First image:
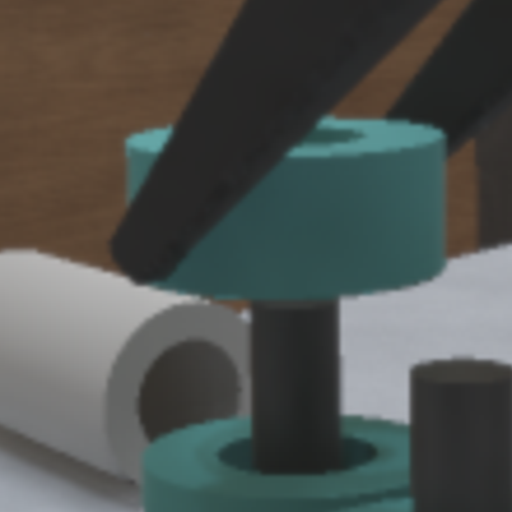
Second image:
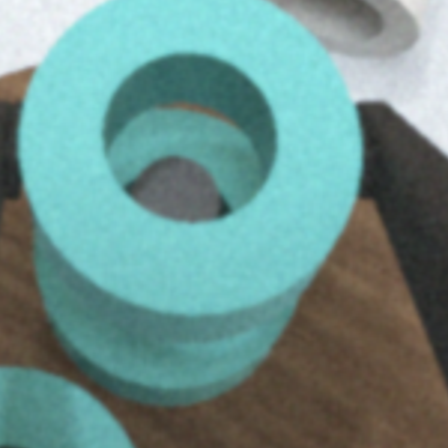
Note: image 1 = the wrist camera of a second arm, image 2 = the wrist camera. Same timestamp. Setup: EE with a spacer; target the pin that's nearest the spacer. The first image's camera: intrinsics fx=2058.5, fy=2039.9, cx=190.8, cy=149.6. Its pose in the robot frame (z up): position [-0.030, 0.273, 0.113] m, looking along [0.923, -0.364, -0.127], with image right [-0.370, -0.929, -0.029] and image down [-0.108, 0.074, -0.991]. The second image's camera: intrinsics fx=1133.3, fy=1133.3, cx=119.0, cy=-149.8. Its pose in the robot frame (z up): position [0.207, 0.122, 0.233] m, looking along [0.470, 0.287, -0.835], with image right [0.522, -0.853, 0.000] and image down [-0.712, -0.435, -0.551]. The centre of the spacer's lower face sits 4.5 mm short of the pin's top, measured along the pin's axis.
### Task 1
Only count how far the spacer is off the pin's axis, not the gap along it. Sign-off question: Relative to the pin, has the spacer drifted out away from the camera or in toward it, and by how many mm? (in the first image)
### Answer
Out away from the camera, 1.9 mm

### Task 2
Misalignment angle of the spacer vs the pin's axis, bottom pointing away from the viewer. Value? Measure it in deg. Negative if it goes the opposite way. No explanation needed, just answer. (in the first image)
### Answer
0
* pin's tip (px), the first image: [293, 299]
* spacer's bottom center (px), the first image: [287, 269]
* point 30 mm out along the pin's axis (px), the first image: [289, 110]
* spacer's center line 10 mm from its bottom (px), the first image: [286, 207]
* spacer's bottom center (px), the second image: [183, 179]
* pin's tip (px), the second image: [175, 198]
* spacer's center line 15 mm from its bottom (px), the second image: [187, 148]
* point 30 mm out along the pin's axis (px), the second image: [184, 135]
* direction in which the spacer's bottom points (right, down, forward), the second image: [0.00, 0.55, 0.84]
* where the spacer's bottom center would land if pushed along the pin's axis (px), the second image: [181, 187]
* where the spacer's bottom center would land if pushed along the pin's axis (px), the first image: [288, 297]
